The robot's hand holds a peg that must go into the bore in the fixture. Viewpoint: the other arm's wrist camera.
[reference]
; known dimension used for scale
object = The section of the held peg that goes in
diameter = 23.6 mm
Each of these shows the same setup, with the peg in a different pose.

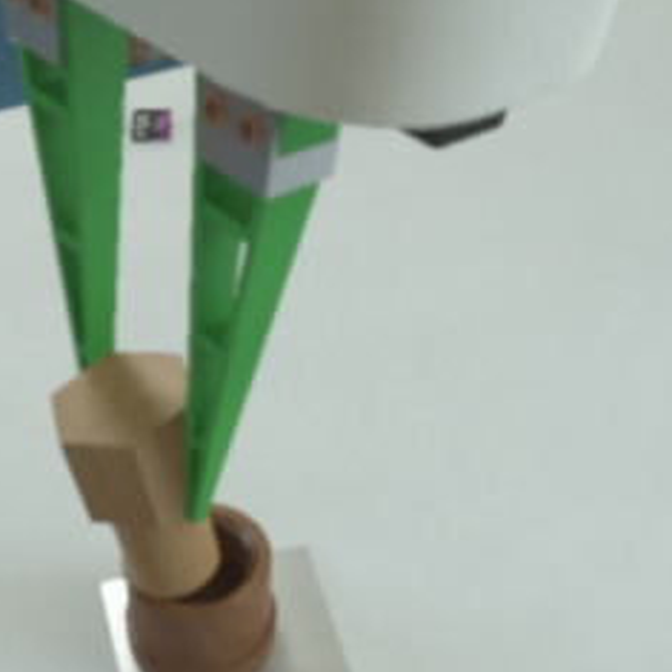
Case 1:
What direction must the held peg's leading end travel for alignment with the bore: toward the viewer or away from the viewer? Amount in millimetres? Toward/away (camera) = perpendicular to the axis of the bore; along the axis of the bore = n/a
Away, 4 mm
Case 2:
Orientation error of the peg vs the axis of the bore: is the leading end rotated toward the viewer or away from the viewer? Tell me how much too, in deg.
Toward, 3 deg
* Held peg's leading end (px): (174, 562)
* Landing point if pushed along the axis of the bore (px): (174, 570)
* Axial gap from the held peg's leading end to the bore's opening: 3 mm

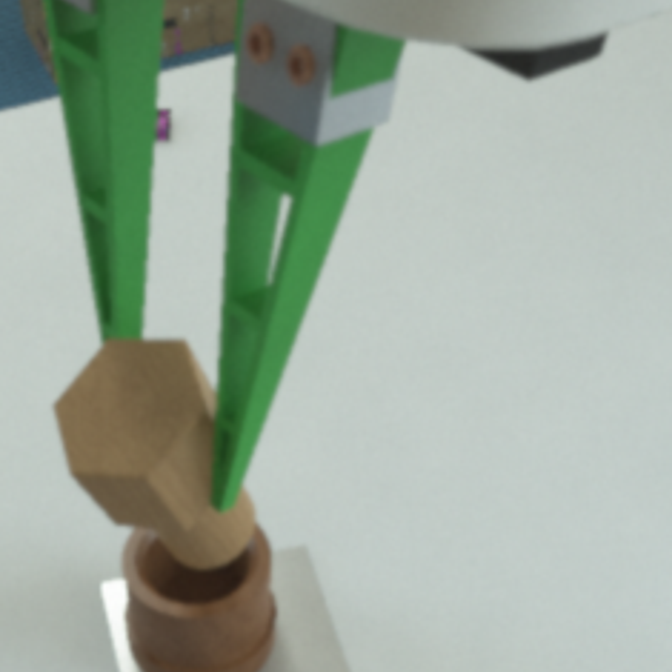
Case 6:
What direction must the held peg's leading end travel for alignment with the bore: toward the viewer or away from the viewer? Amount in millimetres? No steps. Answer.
Away, 4 mm
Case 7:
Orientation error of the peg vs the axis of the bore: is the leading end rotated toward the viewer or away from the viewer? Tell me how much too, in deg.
Away, 15 deg
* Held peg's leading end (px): (210, 524)
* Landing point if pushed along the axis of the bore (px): (212, 569)
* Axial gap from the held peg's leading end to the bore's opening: 16 mm
